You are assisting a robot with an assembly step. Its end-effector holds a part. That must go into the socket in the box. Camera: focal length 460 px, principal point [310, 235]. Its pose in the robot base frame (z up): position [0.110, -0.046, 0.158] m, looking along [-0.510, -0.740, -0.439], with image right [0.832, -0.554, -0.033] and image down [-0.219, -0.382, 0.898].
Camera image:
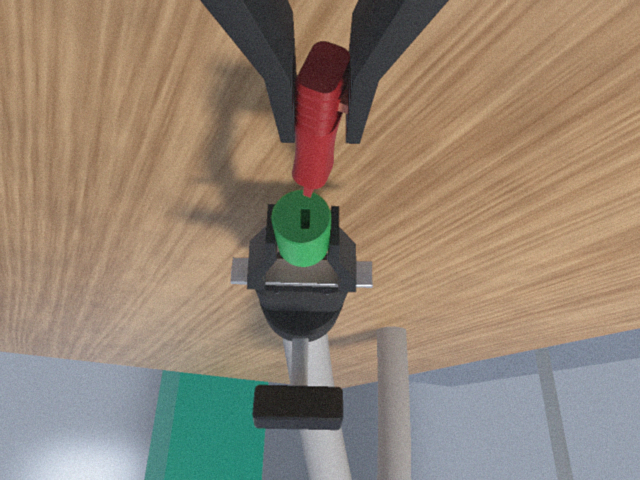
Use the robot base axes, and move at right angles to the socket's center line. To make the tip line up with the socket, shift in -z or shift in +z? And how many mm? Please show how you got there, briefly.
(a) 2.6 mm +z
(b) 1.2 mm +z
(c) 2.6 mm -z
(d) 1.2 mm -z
Move right ≈ -2.8 mm, along [0.84, -0.54, -0.07]
Move away from the camera ≈ -2.4 mm, along [0.00, 0.13, -0.99]
z: -2.8 × -0.07 + -2.4 × -0.99 = 2.6 mm
Answer: a
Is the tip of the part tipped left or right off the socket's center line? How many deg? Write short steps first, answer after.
Tip at [310, 187]
50 mm back along its center line: [318, 116]
If it were straight, that would be at [308, 116]
The difference has a component of 9.7 px right
At about 3.29 px/mm, that's 9.7 / 3.29 = 2.9 mm
Its back end leans asin(2.9 / 50) = 3° that way, so its tip points left
Answer: left, 3°
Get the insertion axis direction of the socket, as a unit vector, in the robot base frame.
[-0.55, -0.83, -0.11]
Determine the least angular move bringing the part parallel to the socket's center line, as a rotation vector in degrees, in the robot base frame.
[0, 0, 3]
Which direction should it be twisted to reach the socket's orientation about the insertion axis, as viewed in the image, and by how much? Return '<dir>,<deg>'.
counterclockwise,21
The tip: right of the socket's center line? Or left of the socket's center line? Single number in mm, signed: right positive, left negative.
2.8
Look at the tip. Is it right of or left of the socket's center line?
right
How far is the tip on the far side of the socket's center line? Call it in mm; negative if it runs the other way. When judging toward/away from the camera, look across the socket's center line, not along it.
2.4
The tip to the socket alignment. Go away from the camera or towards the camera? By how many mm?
towards, 2.4 mm
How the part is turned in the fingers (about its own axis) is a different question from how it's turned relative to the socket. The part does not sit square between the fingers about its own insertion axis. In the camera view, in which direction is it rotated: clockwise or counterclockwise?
Clockwise
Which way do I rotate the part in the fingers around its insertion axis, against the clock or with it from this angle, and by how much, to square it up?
Against the clock, 21°
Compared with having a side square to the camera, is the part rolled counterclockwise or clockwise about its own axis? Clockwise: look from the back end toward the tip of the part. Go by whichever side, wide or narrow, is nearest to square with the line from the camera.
clockwise
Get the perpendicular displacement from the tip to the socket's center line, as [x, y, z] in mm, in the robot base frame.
[-2.4, 1.2, 2.6]
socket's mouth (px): [305, 218]
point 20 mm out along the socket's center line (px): [304, 200]
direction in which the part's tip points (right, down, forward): [-0.05, 0.34, 0.94]
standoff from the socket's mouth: 27.2 mm
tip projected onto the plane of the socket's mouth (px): [311, 213]
